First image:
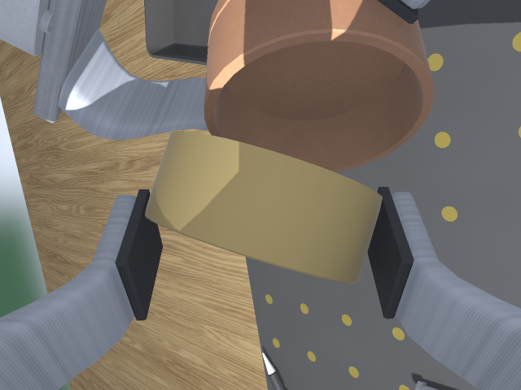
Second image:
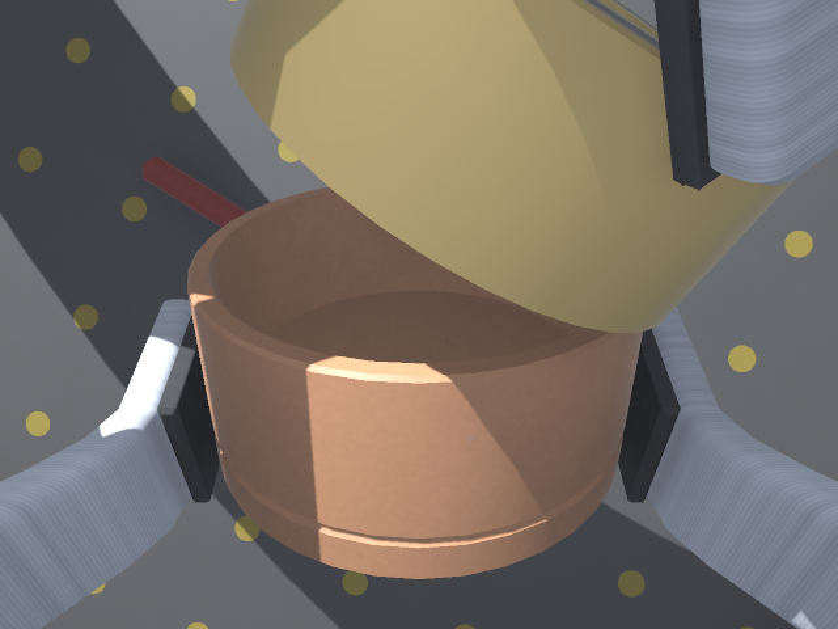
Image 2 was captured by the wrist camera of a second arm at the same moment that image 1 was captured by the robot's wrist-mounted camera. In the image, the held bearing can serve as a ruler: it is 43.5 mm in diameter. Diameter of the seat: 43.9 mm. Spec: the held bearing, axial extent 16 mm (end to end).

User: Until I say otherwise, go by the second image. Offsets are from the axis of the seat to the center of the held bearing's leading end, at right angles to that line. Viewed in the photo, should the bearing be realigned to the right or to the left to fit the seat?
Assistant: Left
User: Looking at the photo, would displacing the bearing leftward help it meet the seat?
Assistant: Yes
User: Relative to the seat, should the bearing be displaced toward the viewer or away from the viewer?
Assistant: Away from the viewer
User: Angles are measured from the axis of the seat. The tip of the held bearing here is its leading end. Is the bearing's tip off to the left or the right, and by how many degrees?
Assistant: The left, 30°
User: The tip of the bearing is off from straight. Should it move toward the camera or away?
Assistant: toward
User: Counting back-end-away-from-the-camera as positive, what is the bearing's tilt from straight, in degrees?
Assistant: -4 degrees
